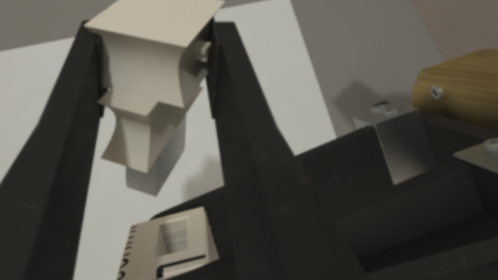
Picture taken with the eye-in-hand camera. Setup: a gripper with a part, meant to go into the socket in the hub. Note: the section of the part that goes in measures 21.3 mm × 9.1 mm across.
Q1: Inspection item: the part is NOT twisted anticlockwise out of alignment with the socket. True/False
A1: True

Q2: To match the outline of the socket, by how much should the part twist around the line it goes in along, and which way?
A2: Anticlockwise, 23.5°.

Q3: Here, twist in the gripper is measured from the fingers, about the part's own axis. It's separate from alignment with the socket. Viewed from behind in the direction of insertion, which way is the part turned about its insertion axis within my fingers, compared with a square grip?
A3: Clockwise

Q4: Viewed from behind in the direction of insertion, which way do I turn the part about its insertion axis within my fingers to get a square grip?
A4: Anticlockwise

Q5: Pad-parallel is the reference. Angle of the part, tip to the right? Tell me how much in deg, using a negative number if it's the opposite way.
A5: 0.0

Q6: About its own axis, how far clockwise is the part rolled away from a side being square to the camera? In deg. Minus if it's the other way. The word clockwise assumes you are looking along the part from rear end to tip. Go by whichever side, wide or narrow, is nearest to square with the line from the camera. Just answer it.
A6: 23.5

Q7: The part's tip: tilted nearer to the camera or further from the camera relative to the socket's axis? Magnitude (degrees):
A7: Further, 27.4 degrees

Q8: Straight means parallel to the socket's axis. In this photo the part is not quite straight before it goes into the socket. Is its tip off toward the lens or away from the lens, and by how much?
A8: Away from the lens, 27.4°

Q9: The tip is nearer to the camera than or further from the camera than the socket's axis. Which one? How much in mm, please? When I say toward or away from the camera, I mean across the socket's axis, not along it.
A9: Nearer, 3.0 mm

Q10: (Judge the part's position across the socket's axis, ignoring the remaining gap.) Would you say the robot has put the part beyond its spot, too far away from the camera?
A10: No

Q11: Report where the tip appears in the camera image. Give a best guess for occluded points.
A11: [156, 168]

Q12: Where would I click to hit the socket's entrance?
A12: [171, 235]

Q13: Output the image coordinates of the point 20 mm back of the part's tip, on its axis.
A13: [157, 111]

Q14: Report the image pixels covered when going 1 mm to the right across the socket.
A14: 3.4

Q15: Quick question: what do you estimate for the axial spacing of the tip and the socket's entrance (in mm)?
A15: 21.1 mm

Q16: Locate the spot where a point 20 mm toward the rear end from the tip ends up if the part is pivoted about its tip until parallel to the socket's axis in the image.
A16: [137, 102]

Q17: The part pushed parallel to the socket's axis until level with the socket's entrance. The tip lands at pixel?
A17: [177, 237]
